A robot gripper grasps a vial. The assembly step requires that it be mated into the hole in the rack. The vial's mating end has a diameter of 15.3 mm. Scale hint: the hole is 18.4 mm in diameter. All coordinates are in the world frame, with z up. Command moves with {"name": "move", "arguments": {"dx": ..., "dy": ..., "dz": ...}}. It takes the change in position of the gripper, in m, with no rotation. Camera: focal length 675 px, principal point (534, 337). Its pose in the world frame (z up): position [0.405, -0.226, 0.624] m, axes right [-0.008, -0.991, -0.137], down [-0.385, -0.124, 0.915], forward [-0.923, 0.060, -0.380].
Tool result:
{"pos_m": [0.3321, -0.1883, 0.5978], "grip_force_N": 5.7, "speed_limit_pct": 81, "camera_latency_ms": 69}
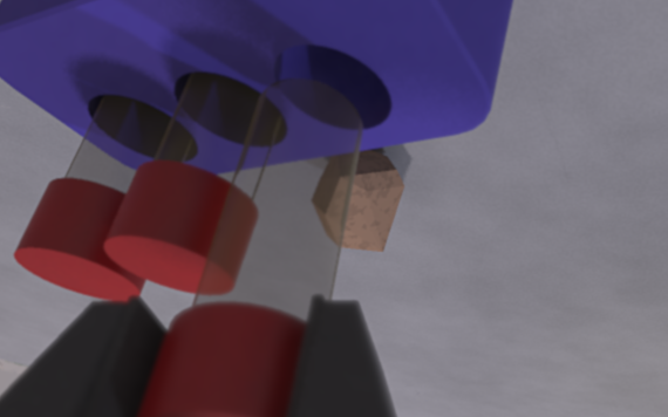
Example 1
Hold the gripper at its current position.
{"name": "move", "arguments": {"dx": 0.0000, "dy": 0.0000, "dz": 0.0000}}
